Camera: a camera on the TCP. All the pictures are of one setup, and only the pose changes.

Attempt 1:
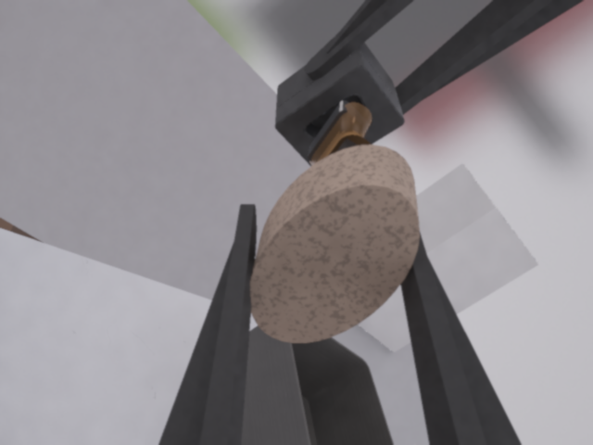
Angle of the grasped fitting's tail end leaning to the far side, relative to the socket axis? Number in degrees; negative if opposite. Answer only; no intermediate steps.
-8
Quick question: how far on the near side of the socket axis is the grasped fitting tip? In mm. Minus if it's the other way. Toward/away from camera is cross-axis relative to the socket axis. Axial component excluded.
0
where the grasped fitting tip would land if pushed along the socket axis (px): (340, 124)

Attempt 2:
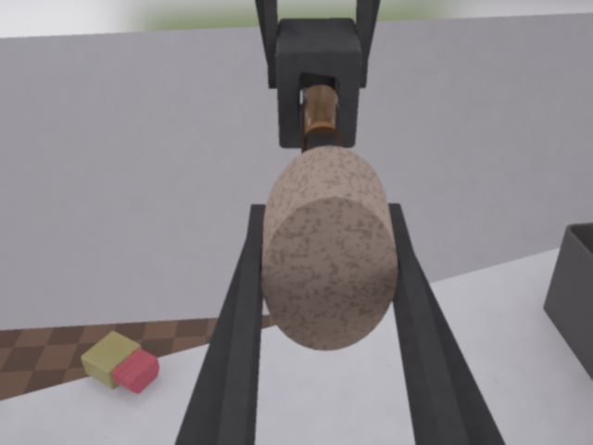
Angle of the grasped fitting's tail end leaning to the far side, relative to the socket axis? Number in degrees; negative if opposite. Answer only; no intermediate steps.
0
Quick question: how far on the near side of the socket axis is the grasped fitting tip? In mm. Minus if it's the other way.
0
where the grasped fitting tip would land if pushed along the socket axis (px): (318, 103)
